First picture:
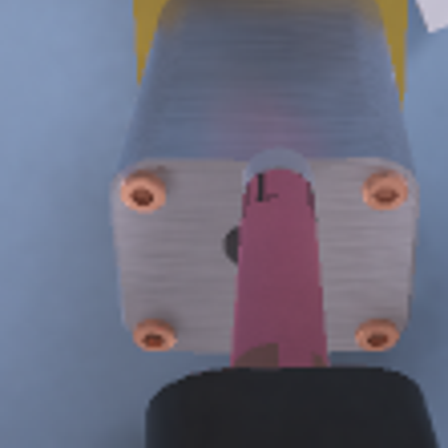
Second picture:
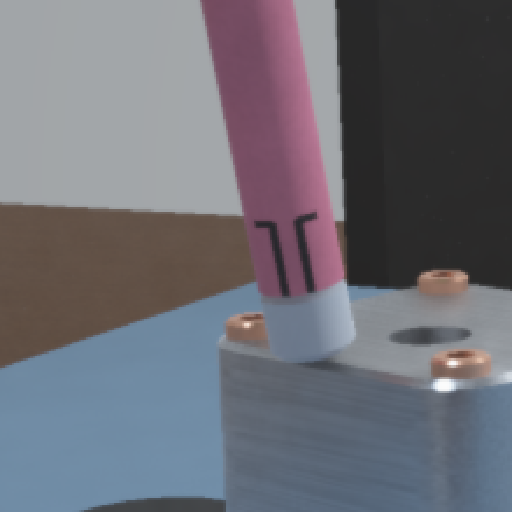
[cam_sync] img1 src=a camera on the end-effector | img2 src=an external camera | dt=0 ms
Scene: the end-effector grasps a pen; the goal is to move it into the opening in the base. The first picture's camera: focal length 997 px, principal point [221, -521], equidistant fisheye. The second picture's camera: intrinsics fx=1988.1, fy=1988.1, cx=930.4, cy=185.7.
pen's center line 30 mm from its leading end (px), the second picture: [267, 106]
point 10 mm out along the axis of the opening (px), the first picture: [254, 285]
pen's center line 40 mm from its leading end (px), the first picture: [279, 316]
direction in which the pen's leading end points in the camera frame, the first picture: [0.05, 0.25, 0.97]
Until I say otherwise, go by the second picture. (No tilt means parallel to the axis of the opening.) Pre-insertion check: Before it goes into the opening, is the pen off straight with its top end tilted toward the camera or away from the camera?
Its top end is tilted 6° toward the camera.
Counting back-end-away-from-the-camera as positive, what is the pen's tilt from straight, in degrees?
-6 degrees
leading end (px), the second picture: [314, 350]
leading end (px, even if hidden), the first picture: [278, 173]
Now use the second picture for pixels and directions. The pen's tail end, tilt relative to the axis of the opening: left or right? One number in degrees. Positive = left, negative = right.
7
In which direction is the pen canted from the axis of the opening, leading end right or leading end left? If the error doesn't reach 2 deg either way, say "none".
right
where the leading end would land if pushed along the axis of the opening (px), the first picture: [278, 171]
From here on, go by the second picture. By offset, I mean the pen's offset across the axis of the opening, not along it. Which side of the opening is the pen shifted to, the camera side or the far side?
The camera side, 8 mm.
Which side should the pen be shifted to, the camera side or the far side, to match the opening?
The far side, 8 mm.
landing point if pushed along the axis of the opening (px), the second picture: [315, 356]
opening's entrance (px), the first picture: [256, 246]
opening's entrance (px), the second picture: [429, 335]
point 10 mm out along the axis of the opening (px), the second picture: [427, 256]
